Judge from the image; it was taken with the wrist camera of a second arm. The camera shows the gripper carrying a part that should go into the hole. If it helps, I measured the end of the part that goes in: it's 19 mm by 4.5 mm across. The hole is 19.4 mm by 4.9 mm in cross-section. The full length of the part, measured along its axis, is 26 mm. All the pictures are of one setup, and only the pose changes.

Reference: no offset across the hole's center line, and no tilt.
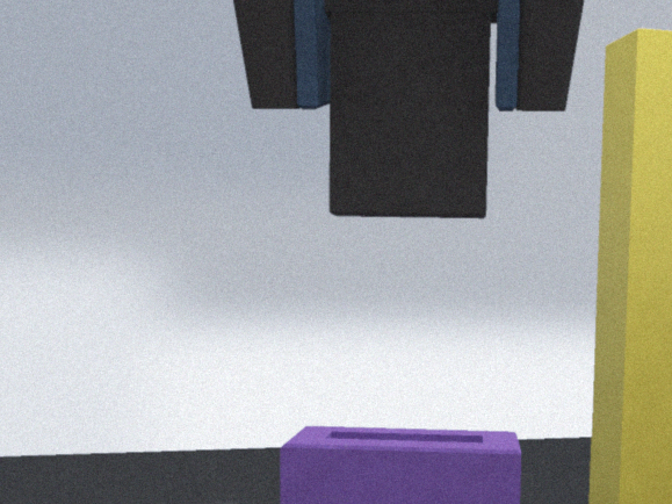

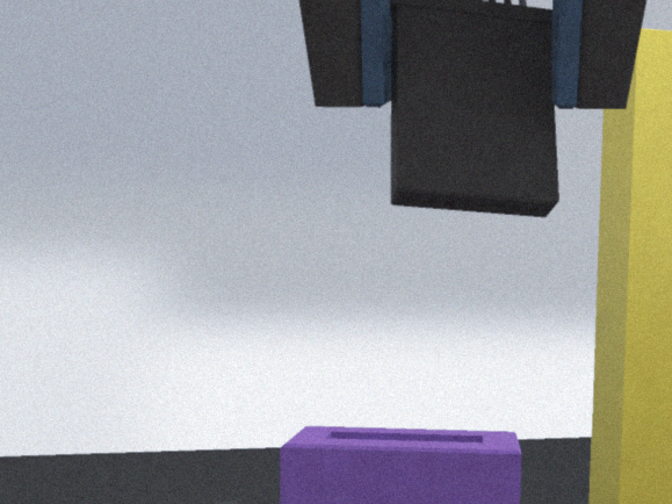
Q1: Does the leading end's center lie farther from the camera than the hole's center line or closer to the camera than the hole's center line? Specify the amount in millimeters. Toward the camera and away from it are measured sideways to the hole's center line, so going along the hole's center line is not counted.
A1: 6 mm closer
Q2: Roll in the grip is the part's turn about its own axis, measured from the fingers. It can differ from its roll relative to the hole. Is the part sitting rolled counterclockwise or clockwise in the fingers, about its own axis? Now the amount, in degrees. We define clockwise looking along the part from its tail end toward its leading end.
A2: 14.6 degrees counterclockwise
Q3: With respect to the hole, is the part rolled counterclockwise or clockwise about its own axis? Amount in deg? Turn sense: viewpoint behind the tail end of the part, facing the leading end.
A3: 15.0 degrees counterclockwise
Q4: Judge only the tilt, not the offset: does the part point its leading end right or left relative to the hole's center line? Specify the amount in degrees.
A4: 1.6 degrees right
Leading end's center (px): [474, 204]
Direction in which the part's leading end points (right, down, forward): [0.01, 0.96, -0.27]
